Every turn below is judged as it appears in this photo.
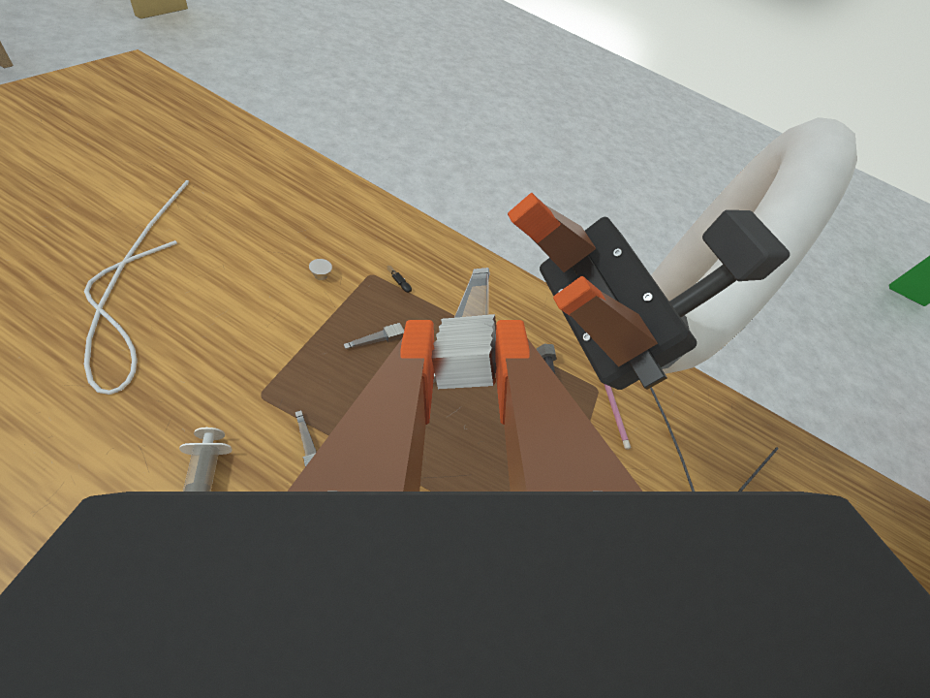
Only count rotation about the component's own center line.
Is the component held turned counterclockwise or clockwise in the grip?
Counterclockwise
